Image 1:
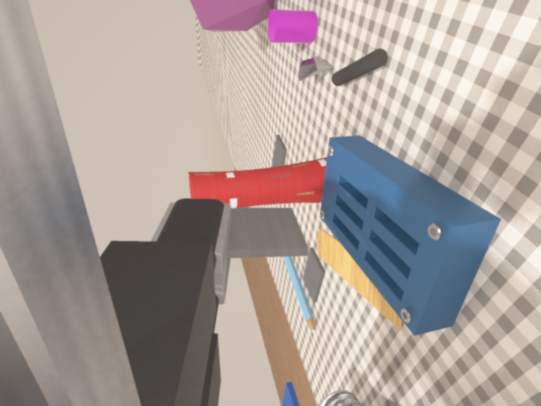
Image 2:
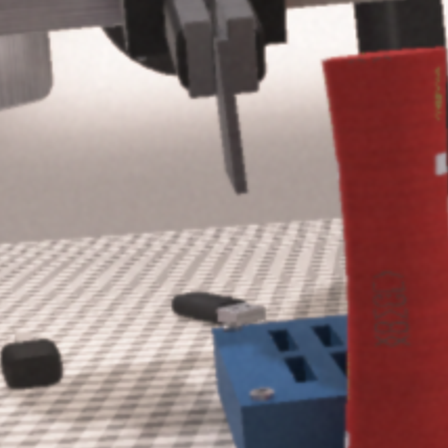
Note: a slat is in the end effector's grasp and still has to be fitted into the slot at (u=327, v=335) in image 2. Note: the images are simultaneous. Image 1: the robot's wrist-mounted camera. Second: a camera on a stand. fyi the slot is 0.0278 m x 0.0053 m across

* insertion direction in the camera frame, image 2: [0.09, 0.98, 0.16]
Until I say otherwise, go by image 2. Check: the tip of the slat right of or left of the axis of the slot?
left
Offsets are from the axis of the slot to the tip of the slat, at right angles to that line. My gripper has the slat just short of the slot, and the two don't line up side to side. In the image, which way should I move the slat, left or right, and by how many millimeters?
Right, 20.4 mm
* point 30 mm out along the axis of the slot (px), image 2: x=318, y=222
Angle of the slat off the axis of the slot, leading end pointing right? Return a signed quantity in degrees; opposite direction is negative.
2
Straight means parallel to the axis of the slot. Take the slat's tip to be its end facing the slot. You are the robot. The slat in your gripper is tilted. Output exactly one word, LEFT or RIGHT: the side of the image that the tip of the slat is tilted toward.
RIGHT
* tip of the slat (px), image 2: x=236, y=182
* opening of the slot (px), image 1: x=387, y=252
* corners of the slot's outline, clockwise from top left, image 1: x=370, y=228, x=410, y=268, x=407, y=279, x=368, y=238
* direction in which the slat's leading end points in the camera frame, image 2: [0.13, 0.95, 0.29]
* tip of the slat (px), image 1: x=299, y=229
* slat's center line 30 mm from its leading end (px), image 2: x=222, y=68
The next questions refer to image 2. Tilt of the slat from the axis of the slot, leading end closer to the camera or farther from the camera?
farther
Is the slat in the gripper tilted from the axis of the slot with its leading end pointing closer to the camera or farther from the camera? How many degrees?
farther, 8°
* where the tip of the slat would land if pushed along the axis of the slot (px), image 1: x=404, y=215
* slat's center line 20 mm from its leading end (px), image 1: x=241, y=230
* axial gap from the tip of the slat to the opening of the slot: 42.4 mm
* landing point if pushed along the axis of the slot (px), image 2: x=250, y=340
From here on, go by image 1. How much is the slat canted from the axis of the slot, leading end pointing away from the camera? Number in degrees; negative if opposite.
-4
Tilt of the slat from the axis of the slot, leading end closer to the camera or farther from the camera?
closer
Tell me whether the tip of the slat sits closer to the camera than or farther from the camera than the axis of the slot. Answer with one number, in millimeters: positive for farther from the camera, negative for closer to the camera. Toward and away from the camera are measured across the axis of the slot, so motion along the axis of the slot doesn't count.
-15.4
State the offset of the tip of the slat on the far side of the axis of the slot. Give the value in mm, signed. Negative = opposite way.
-15.4
